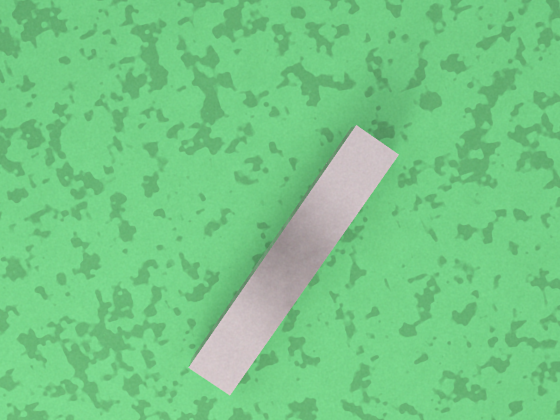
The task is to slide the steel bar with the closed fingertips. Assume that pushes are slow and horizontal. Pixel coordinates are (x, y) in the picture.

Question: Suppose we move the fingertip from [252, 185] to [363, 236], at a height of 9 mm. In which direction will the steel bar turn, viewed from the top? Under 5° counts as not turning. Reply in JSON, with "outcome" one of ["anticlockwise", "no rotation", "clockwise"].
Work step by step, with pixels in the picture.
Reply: In the picture, it goes mostly right.
The center of mass is at [290, 260].
The push's line passes above the center of mass.
Pushing right, above the center of mass, turns it clockwise.
Answer: {"outcome": "clockwise"}
